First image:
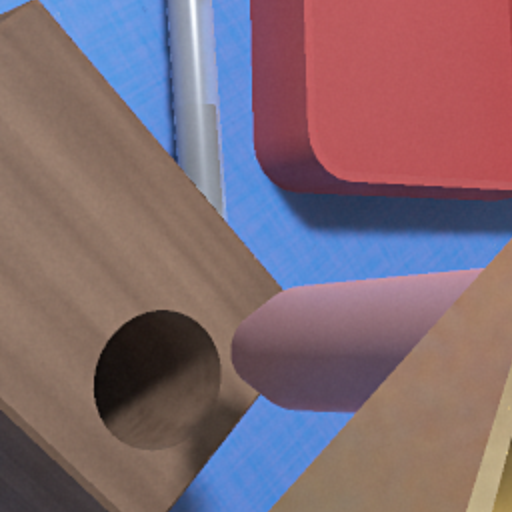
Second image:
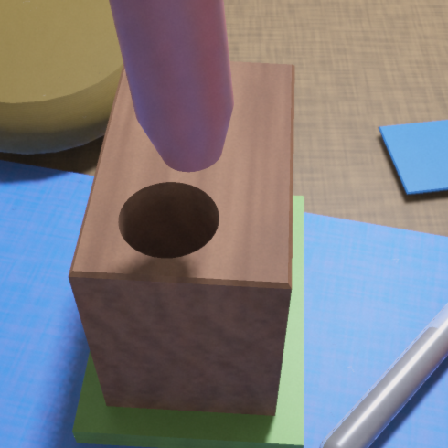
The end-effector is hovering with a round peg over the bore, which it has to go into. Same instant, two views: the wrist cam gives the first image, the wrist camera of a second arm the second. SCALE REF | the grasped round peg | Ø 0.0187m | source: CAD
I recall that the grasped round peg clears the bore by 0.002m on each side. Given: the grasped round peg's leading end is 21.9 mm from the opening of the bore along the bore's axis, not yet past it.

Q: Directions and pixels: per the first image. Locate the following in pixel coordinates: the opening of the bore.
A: [160, 379]

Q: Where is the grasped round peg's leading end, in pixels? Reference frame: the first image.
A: [266, 348]

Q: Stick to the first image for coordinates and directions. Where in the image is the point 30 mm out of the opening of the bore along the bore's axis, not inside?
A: [270, 372]

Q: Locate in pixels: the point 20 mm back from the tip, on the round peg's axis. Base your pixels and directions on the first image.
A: [335, 346]

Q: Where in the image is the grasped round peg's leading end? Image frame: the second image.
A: [192, 151]

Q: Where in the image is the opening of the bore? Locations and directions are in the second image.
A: [169, 218]

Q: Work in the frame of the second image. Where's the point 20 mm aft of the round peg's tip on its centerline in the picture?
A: [177, 65]

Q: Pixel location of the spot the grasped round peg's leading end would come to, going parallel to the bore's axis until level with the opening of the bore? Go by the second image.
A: [195, 222]

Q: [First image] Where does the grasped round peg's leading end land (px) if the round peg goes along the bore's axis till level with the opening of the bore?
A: [188, 354]

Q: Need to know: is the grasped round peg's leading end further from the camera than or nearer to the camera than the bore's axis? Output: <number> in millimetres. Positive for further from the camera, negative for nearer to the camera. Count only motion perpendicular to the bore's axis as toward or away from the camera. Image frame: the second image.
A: -1.8

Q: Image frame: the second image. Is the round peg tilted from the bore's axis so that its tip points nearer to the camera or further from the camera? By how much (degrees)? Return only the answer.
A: 4° nearer

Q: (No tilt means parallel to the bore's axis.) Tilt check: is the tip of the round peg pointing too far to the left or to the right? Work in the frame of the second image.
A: right

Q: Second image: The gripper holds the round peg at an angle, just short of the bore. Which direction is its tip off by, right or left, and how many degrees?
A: Right, 5 degrees

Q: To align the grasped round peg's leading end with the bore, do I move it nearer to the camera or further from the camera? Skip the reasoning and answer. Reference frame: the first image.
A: nearer

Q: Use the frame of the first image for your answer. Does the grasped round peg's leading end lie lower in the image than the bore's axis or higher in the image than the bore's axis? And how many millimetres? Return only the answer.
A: 3.7 mm higher
